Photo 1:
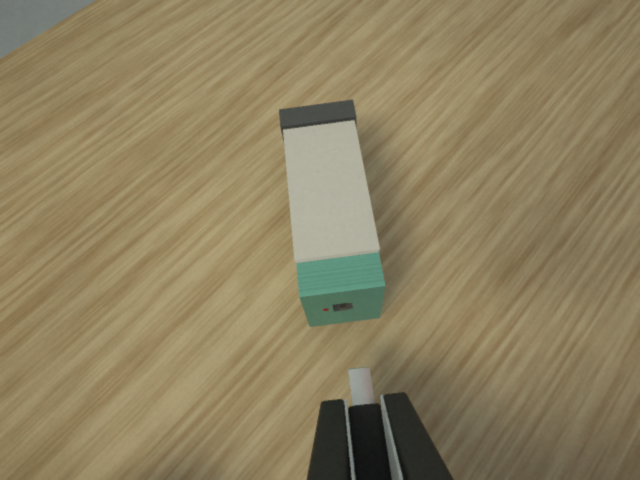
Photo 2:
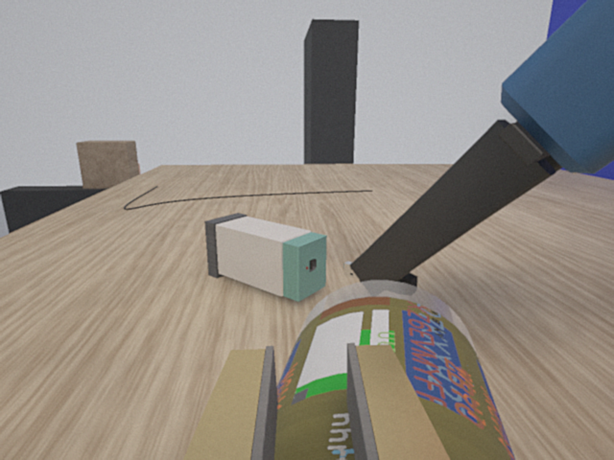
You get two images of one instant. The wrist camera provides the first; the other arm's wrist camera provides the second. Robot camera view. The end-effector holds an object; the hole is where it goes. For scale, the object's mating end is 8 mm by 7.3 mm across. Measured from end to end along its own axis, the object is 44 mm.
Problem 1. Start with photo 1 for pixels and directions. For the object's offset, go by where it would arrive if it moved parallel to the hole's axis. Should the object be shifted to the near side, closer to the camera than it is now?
No
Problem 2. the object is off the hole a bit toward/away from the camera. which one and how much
toward, 3.6 mm
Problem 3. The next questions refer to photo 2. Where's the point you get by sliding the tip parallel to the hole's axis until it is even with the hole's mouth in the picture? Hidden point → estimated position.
(315, 258)
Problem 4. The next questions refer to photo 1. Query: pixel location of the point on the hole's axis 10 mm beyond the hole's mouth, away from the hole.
(346, 332)
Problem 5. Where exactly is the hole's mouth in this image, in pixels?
(343, 307)
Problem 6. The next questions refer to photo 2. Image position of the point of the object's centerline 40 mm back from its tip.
(407, 283)
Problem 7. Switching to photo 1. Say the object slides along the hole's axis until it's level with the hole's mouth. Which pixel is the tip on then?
(349, 303)
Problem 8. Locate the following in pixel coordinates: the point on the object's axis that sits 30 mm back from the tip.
(371, 467)
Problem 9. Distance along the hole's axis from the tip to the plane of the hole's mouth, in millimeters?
24.6 mm
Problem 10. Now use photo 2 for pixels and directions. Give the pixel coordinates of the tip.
(347, 267)
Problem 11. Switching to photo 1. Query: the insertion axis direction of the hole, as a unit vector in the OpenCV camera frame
[-0.11, -0.87, 0.47]
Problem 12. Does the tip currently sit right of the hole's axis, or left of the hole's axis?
Right
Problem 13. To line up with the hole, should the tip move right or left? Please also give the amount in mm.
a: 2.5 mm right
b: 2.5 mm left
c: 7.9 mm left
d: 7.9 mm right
b
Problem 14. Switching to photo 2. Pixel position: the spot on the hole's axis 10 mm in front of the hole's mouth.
(325, 268)
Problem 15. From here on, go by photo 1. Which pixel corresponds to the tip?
(358, 369)
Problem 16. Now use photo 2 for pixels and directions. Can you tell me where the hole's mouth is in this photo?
(312, 264)
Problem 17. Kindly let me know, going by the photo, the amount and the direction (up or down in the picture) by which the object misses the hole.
Up, 4.3 mm
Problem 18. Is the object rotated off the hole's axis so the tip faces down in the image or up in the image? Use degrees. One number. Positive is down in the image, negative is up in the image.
0.3
